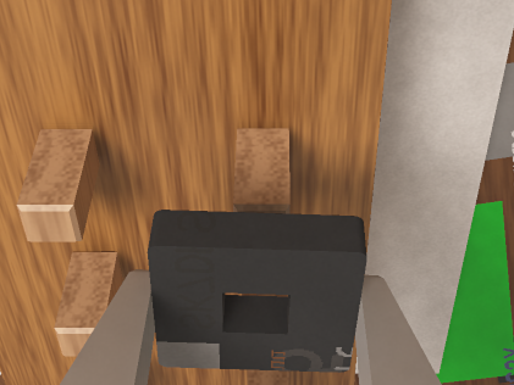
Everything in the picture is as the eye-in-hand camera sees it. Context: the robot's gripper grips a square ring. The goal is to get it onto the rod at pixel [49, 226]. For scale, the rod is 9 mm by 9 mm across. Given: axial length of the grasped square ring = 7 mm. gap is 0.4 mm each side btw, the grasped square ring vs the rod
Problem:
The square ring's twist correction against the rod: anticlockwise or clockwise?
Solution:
The twist correction is anticlockwise.

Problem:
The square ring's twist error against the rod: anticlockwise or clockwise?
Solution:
The twist error is clockwise.

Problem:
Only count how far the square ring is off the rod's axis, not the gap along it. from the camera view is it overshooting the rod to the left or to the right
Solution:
to the right

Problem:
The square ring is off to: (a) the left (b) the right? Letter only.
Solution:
b
